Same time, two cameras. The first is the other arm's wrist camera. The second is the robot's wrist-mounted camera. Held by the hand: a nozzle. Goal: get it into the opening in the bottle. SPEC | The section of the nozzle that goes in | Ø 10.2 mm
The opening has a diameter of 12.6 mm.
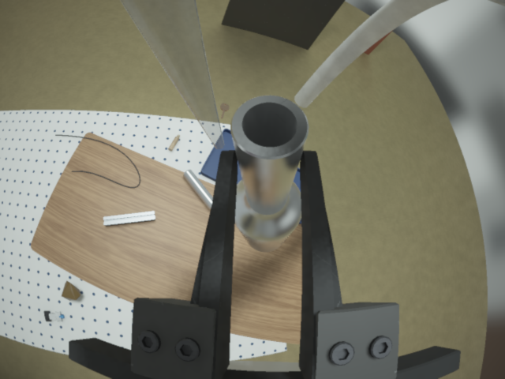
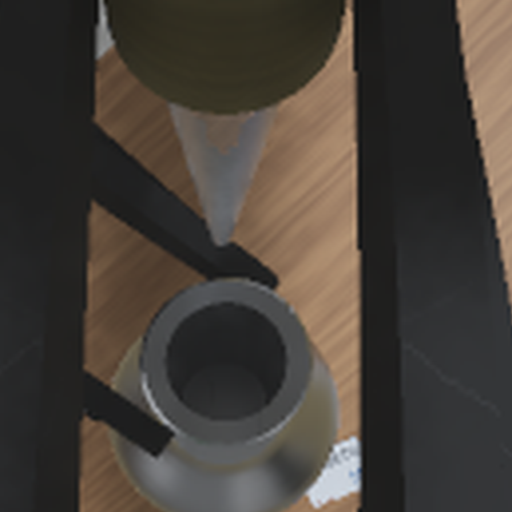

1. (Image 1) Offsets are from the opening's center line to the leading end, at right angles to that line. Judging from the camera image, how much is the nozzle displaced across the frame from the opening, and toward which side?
11 mm toward the left

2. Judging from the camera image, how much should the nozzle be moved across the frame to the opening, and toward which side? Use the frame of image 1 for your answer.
11 mm toward the right

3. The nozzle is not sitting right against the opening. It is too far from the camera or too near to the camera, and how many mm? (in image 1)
Too near to the camera, by 6 mm.

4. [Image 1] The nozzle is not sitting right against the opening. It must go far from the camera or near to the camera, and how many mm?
Far from the camera, by 6 mm.

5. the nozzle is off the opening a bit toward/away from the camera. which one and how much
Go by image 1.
toward, 6 mm

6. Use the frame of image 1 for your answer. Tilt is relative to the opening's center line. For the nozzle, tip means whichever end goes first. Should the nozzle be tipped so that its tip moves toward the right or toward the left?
Its tip should move toward the left.
